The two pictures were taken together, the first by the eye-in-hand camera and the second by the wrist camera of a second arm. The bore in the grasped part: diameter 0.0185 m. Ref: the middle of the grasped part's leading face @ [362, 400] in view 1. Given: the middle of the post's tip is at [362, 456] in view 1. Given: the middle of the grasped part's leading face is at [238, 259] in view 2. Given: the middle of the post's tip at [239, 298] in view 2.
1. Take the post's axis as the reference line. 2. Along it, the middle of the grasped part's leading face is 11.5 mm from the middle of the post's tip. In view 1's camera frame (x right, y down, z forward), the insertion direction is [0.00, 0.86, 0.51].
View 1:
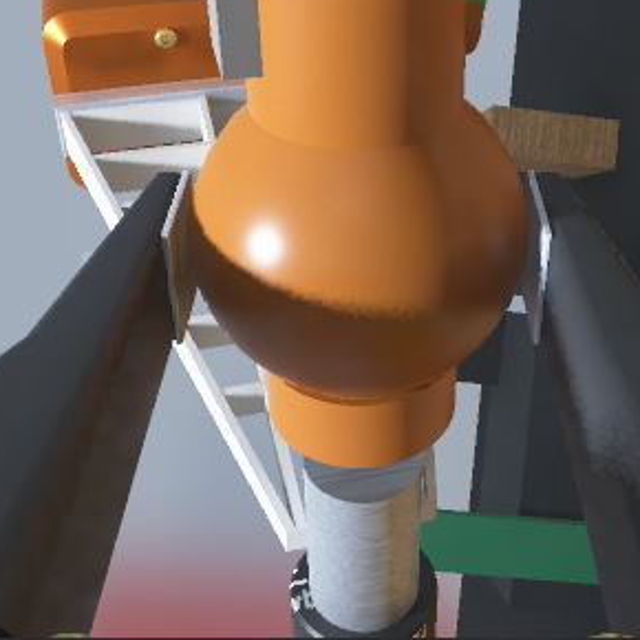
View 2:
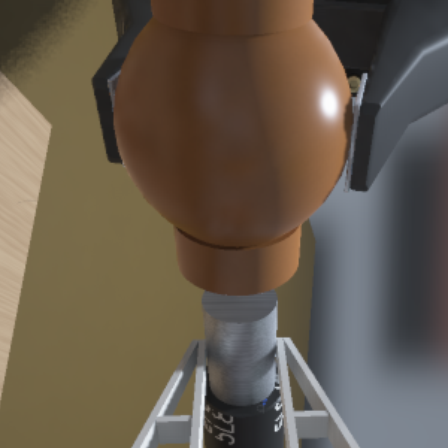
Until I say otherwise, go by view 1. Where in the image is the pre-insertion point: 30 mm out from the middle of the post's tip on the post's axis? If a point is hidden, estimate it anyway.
[361, 298]
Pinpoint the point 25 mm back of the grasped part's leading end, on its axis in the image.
[359, 259]
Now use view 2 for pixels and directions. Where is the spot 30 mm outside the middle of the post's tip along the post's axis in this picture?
[235, 182]
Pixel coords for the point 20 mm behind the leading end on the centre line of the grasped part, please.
[236, 176]
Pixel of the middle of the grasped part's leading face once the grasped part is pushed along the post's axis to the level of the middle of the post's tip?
[239, 298]
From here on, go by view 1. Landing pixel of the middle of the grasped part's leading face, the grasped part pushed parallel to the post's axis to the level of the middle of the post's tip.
[362, 456]
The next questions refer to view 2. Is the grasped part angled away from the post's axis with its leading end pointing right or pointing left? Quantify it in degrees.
1 degree left
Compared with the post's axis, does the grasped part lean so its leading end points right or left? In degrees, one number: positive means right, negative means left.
-1
